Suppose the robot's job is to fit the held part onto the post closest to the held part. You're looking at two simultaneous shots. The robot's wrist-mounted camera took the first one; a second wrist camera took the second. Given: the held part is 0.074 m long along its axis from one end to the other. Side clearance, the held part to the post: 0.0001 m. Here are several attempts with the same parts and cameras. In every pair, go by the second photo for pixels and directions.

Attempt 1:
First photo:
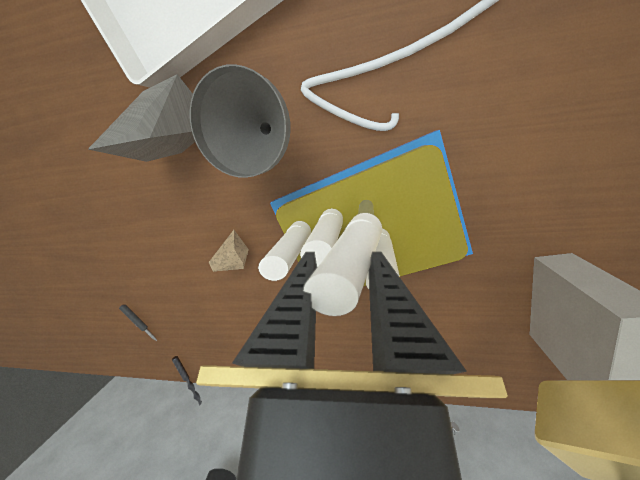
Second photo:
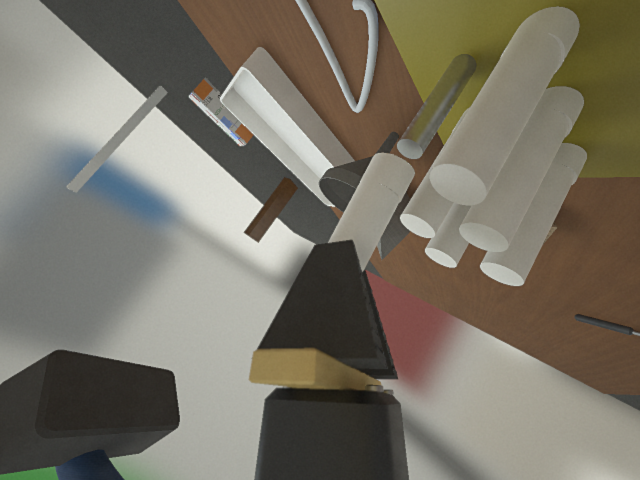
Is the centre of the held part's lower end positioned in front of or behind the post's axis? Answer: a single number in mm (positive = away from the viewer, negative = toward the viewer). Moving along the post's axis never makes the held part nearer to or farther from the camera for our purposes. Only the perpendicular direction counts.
1.0
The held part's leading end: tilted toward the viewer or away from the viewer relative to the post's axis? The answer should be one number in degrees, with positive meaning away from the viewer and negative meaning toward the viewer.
-8
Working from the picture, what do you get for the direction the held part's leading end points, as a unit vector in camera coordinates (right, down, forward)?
[0.47, -0.88, 0.04]

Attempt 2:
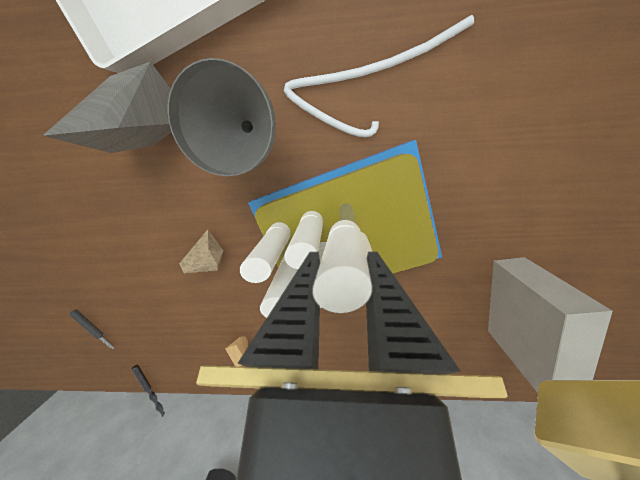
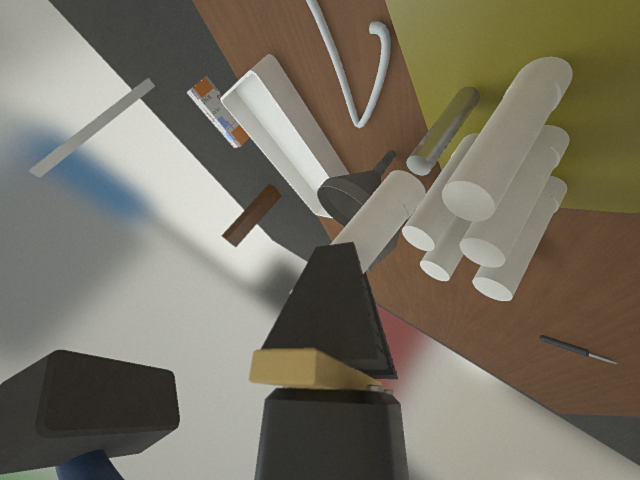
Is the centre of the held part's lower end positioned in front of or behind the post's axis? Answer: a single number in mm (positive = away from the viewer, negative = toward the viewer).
2.3
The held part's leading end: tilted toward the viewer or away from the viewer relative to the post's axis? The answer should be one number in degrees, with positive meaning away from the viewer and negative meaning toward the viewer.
-4
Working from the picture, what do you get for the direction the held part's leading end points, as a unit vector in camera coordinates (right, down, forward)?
[0.64, -0.75, 0.17]

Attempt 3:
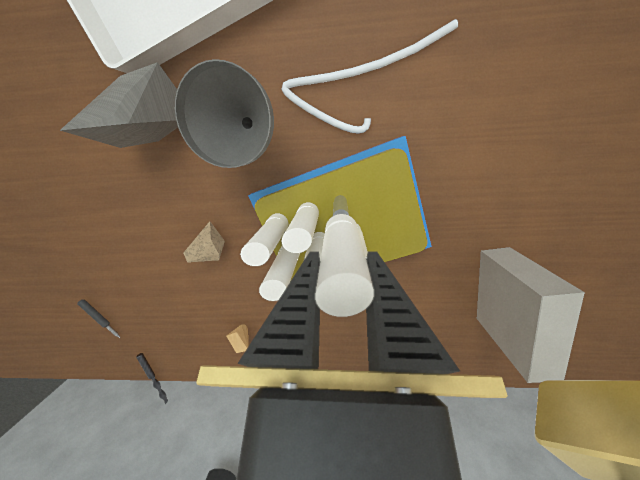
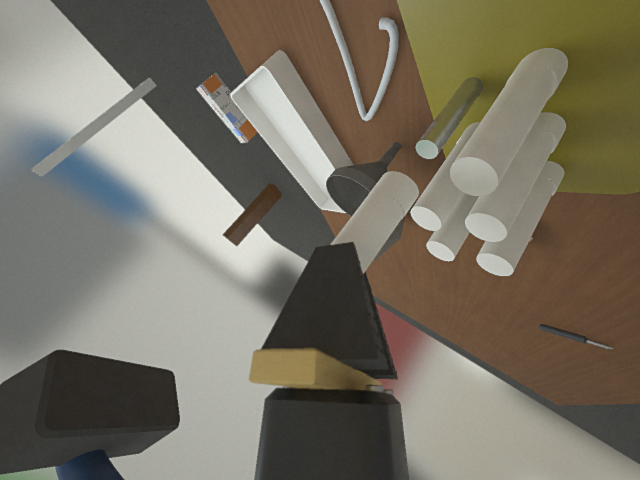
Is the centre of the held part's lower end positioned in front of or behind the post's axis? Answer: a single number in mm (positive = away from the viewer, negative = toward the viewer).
0.0
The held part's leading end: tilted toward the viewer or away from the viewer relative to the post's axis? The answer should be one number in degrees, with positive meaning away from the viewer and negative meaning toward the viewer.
0
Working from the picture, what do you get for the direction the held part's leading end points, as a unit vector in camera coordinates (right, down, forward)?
[0.60, -0.76, 0.25]

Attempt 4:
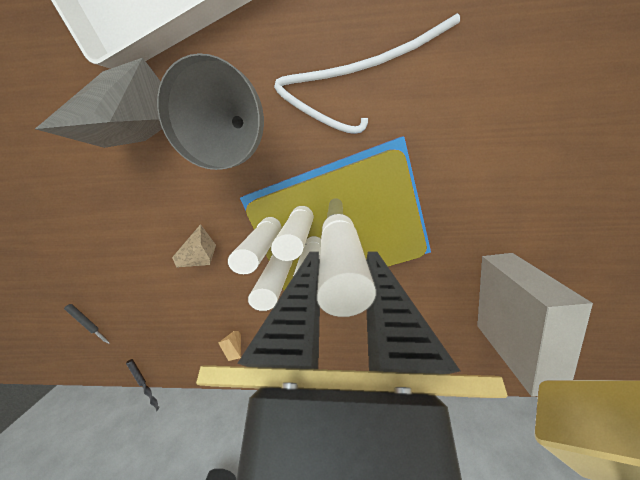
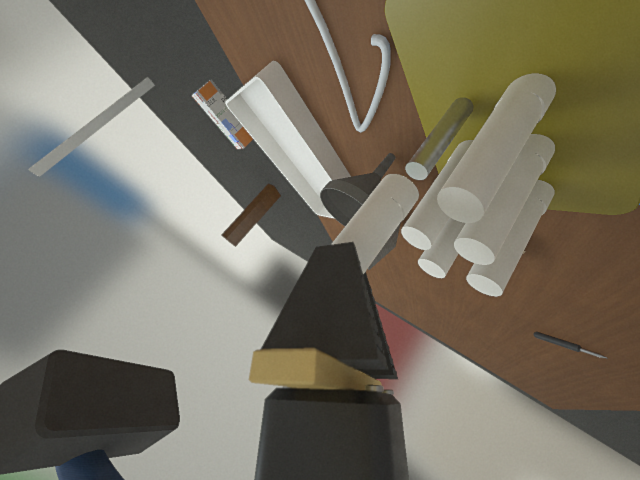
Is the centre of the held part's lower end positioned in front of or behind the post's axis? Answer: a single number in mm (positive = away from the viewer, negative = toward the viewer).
-1.7
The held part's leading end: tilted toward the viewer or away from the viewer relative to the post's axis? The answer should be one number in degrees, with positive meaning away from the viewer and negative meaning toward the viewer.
2
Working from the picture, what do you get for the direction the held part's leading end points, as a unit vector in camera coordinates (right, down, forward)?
[0.61, -0.74, 0.28]
